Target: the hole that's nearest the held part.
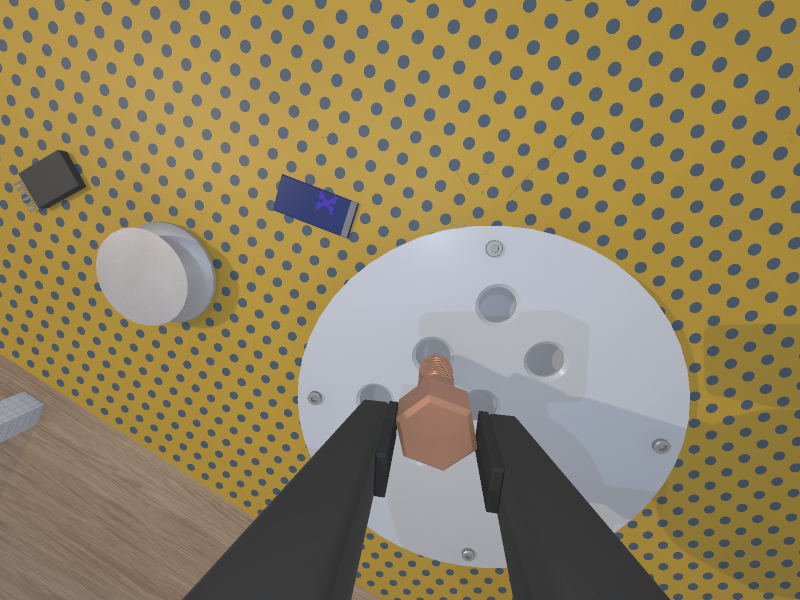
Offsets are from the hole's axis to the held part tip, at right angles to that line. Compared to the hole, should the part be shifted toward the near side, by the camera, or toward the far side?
Toward the near side, 1.1 mm.

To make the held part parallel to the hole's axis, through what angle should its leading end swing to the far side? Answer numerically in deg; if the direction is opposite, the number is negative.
0

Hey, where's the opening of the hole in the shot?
(432, 356)

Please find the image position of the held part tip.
(435, 369)

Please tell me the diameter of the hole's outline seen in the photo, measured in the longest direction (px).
35

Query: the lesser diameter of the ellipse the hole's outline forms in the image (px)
32

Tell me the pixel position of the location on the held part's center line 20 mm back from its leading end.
(436, 399)

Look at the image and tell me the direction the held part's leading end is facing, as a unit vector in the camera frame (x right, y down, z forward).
[0.11, -0.23, 0.97]

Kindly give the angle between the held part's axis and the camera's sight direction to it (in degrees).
26

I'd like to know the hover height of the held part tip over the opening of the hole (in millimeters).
8.5

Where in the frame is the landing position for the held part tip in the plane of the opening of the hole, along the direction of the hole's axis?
(435, 359)
